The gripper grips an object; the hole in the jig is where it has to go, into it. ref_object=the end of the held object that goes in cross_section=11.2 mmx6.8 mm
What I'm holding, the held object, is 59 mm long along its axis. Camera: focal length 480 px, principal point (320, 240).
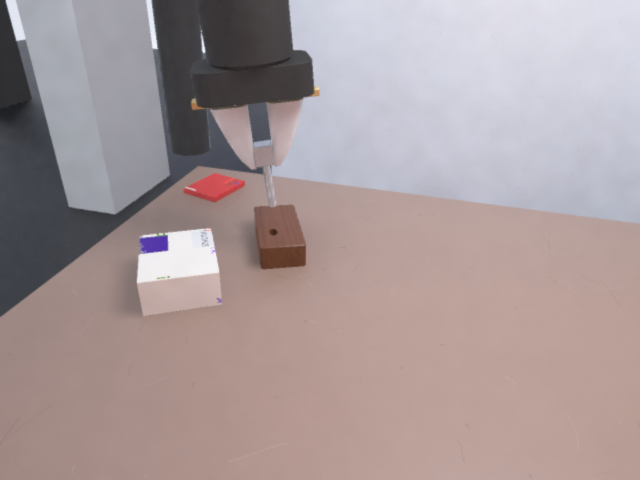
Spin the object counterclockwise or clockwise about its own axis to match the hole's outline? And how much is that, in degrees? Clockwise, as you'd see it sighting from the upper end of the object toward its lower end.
Hard to tell from this view: probably between 12 degrees clockwise and 26 degrees counterclockwise. A closer look or another angle would help.
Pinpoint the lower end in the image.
(272, 205)
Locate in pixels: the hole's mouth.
(273, 232)
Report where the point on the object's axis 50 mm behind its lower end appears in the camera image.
(263, 153)
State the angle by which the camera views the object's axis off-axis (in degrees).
65 degrees
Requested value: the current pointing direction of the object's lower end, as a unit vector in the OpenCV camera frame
[0.11, 0.86, 0.50]
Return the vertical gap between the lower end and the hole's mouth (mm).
28.3 mm
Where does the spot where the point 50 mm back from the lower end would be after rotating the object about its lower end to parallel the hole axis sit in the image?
(271, 153)
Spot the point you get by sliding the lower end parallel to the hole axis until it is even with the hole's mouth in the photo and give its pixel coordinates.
(273, 231)
